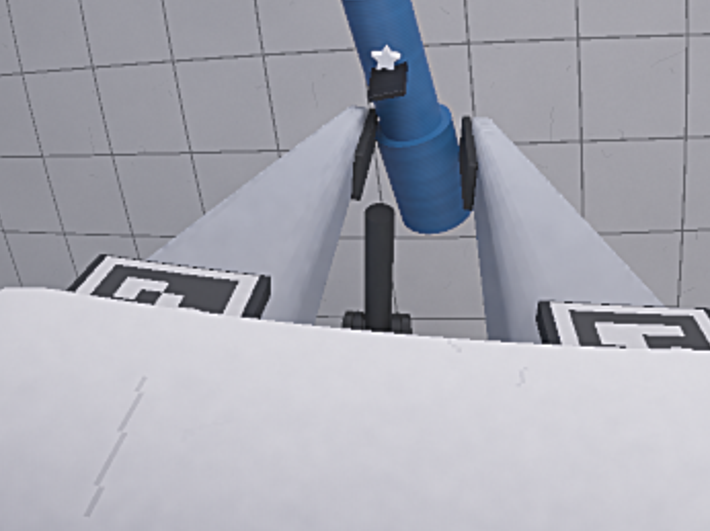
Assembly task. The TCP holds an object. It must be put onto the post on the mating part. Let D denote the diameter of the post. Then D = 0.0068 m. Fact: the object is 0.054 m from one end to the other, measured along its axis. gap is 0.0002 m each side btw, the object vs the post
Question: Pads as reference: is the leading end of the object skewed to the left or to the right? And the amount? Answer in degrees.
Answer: right, 18°
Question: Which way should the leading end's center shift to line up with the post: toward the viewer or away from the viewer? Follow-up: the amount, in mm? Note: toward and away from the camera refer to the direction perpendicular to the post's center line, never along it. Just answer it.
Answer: away, 1.5 mm
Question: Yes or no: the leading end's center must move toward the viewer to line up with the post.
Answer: no
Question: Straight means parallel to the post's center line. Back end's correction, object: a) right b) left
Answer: a
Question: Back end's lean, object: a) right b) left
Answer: b
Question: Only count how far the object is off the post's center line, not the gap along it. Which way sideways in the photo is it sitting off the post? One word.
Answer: right
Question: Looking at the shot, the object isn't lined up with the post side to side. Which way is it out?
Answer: Right
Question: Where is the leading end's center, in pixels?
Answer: (438, 210)
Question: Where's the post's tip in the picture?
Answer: (380, 212)
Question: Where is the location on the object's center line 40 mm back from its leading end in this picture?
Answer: (390, 50)
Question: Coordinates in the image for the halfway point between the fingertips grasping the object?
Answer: (418, 130)
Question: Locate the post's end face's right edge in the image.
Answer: (395, 213)
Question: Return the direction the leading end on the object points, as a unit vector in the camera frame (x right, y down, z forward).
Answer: [0.21, 0.82, 0.54]
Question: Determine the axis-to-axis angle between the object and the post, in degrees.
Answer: 17°
